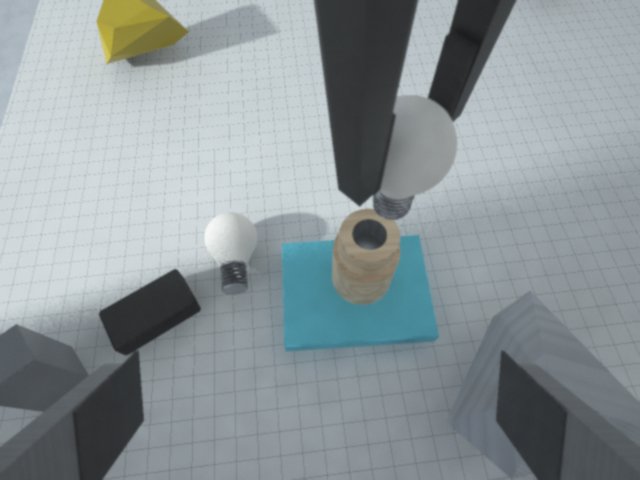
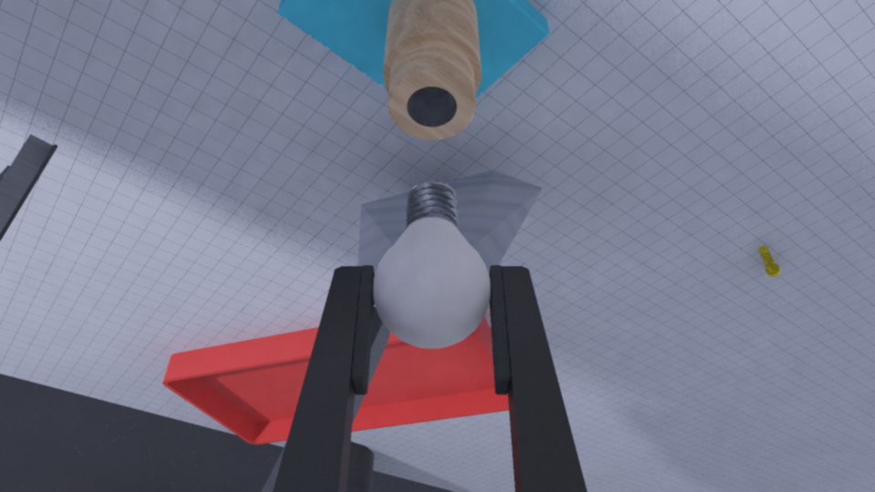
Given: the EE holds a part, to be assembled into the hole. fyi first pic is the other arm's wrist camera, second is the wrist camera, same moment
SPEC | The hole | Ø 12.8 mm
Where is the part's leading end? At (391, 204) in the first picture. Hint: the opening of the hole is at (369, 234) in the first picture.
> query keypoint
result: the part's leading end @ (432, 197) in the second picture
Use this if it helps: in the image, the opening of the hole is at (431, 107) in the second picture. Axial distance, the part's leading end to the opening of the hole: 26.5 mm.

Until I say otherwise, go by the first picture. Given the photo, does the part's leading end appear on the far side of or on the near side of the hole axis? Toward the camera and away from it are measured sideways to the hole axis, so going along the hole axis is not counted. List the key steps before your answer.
The first picture: leading end at (391, 204), hole at (369, 234)
The second picture: leading end at (432, 197), hole at (431, 107)
Let g be the gap along the axis, d the offset away from the first picture's camera, and s the offset to the right in the first picture
s ≈ 4.7 mm
In the first picture it looks 10.2 mm out along the axis: 0.47 g + 0.88 d - 0.03 s = 10.2
In the second picture it looks 20.5 mm out along the axis: 0.61 g - 0.4 d + 0.68 s = 20.5
Solving: g = 26.7 mm, d = -2.5 mm
Answer: near side
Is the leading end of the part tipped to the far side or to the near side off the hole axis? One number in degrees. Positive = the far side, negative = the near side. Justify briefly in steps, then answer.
Leading end at (391, 204)
30 mm back along its center line: (408, 137)
If it were straight, that would be at (408, 137)
The difference has a component of 0.5 px to the far side
At about 3.23 px/mm, that's 0.5 / 3.23 = 0.2 mm
Its rear end leans asin(0.2 / 30) = 0° that way
Answer: 0
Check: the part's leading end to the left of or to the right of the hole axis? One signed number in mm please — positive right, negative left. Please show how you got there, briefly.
Leading end at (391, 204), hole at (369, 234)
Gap along the axis ≈ 26.5 mm
Pushed straight in, it lands at (380, 243)
Its miss has a component of 13.0 px right
Scale that way ≈ 2.78 px/mm
Offset = 13.0 / 2.78 = 4.7 mm
Answer: 4.7
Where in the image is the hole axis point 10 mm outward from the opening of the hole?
(372, 220)
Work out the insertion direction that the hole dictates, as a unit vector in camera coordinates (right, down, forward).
[0.01, 0.45, 0.89]
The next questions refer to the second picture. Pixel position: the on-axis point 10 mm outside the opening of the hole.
(431, 133)
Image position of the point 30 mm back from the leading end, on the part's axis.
(431, 303)
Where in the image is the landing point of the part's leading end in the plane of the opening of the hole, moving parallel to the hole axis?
(432, 123)
